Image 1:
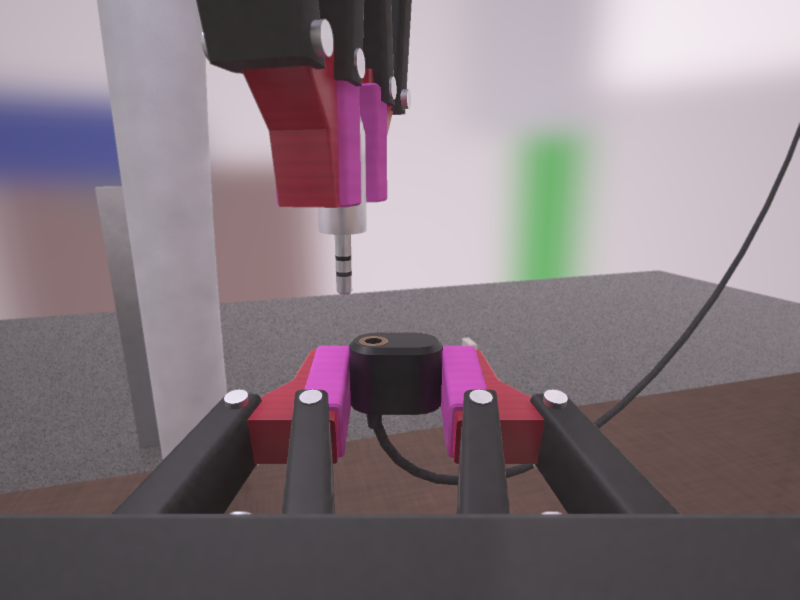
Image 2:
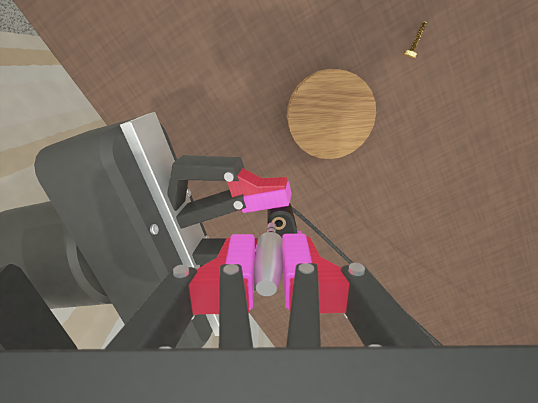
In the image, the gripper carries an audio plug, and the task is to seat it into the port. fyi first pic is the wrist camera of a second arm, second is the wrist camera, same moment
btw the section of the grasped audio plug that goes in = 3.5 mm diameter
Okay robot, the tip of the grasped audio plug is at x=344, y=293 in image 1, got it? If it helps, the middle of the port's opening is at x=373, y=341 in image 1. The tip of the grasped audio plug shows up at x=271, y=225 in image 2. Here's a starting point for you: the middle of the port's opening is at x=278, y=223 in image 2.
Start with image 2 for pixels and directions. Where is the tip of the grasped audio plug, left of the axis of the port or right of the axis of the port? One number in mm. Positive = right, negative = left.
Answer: -3.2
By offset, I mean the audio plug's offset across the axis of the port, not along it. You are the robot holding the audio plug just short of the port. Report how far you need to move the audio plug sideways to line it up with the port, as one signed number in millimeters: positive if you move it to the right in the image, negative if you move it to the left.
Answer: +3.2 mm
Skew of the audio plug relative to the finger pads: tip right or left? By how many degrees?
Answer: 4 degrees right
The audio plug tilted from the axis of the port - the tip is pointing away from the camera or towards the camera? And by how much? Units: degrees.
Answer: 1 degree towards
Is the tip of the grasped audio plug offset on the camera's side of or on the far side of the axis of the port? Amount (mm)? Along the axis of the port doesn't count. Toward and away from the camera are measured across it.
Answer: 5.7 mm to the camera's side
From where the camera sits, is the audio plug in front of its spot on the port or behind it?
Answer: in front
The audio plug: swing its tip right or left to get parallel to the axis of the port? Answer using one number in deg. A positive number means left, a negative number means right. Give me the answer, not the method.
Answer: 4
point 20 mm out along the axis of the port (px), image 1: x=372, y=256
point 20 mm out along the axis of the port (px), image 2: x=280, y=245
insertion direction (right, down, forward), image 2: [0.00, -0.41, 0.91]
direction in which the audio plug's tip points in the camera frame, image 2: [0.06, -0.43, 0.90]
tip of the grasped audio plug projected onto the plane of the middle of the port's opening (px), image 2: x=271, y=213
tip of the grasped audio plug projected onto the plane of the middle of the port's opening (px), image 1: x=345, y=343
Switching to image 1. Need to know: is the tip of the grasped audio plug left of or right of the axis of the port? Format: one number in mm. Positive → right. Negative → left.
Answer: -6.3
